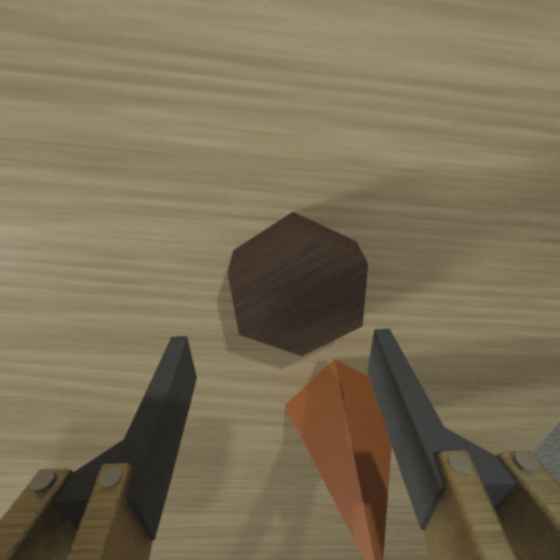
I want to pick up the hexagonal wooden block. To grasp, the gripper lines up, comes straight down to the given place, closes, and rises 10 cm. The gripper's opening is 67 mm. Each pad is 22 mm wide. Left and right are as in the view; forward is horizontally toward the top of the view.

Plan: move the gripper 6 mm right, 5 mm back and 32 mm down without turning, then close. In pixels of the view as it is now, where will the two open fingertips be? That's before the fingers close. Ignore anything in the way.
(221, 314) and (363, 309)

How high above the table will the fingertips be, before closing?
4 mm

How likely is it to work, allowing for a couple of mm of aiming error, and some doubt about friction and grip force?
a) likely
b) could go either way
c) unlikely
a

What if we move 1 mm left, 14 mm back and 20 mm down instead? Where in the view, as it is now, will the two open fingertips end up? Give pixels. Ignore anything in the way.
(204, 347) and (352, 341)
